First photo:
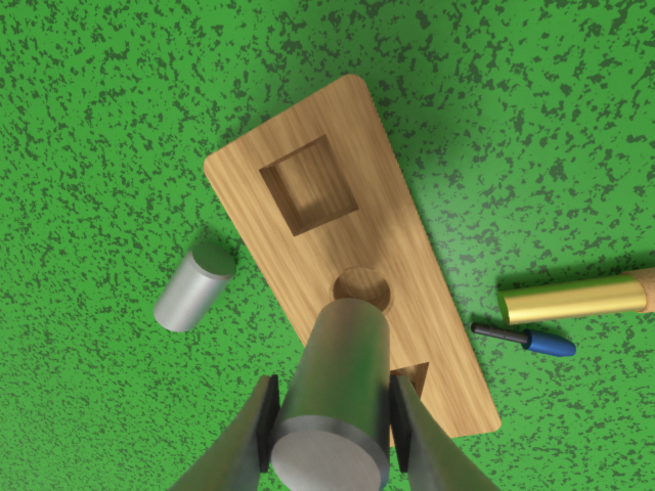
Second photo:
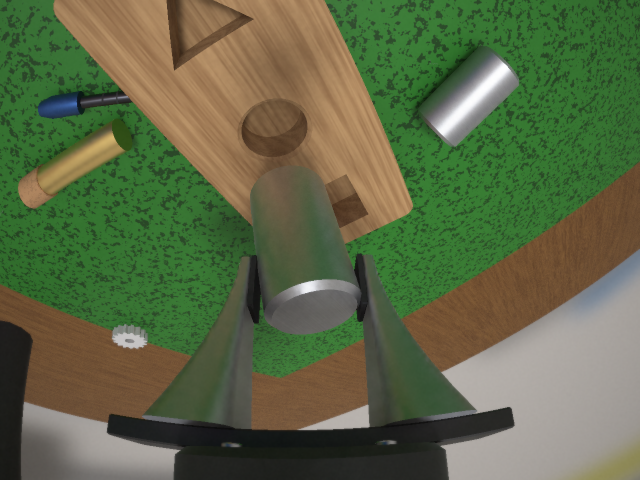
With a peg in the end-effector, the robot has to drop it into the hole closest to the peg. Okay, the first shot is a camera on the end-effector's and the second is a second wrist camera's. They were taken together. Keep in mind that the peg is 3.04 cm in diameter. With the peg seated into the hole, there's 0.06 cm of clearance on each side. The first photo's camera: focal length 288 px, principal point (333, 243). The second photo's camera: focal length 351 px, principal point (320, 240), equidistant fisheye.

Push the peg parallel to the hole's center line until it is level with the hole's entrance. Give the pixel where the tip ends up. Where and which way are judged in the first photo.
(361, 285)

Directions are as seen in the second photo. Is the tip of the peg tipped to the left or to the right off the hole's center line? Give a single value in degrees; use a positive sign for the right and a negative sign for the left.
0

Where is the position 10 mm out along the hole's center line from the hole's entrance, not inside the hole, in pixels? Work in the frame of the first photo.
(358, 305)

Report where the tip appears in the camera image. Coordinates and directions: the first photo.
(352, 327)

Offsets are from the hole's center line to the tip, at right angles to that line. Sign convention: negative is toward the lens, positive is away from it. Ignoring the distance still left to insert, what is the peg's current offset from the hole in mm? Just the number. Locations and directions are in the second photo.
6.4

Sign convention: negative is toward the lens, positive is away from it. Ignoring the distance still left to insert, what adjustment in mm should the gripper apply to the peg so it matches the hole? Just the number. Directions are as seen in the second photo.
-6.4

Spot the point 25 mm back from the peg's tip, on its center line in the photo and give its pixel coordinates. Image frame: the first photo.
(343, 373)

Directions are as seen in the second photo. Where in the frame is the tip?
(287, 193)

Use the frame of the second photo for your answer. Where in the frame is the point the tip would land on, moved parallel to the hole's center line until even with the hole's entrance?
(276, 143)

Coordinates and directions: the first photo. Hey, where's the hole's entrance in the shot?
(360, 295)

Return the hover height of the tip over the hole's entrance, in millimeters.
37.1 mm

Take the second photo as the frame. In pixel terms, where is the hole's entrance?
(275, 132)

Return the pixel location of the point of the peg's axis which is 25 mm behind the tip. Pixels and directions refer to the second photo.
(297, 239)
